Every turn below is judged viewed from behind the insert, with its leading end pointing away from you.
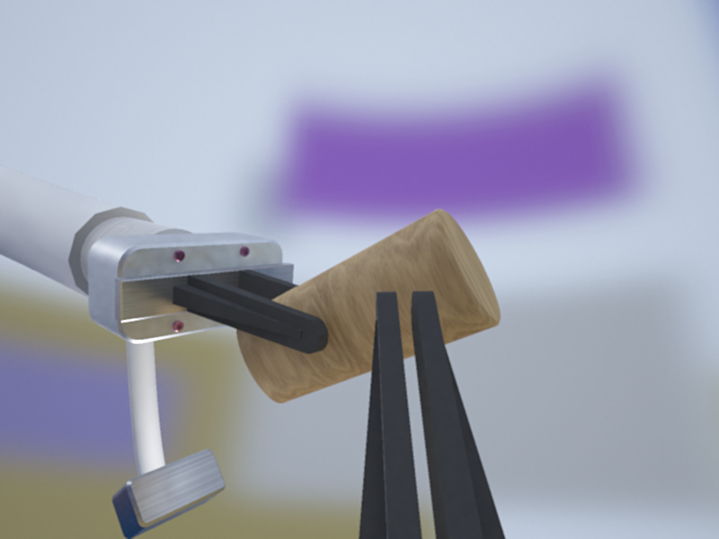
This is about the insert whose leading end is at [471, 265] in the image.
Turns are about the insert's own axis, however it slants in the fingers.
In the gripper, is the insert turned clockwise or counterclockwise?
Clockwise
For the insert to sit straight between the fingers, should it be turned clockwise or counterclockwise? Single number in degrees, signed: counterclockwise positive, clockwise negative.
13
